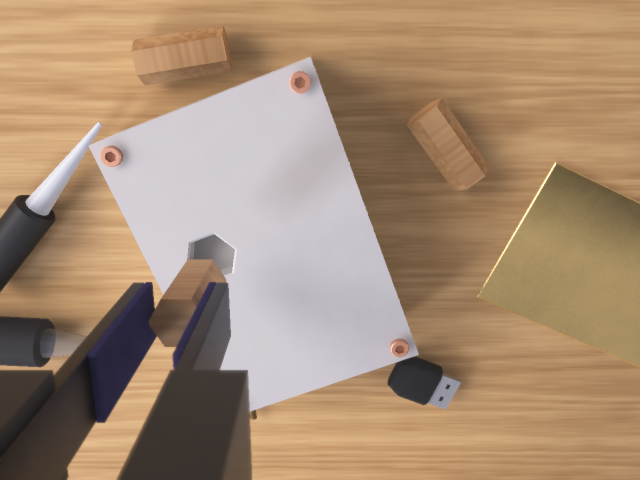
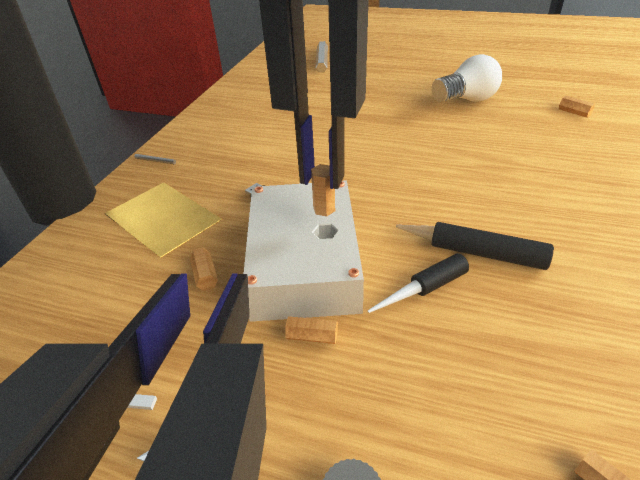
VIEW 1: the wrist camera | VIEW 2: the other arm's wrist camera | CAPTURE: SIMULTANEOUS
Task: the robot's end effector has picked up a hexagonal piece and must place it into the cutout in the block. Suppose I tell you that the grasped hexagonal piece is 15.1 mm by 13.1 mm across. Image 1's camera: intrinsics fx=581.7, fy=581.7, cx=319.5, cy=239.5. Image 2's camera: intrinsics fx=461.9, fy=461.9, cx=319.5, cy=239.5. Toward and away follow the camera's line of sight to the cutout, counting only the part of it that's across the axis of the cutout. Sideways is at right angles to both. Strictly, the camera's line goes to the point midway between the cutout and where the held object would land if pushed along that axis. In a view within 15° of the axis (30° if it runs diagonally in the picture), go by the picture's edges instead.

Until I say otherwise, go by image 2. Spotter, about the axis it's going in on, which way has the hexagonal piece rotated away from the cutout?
Clockwise
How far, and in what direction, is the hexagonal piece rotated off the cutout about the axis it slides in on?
20.7 degrees clockwise
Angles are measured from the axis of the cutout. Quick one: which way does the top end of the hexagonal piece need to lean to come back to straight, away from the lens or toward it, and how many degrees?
Away from the lens, 1.7°
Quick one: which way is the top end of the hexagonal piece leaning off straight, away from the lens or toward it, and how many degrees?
Toward the lens, 1.7°
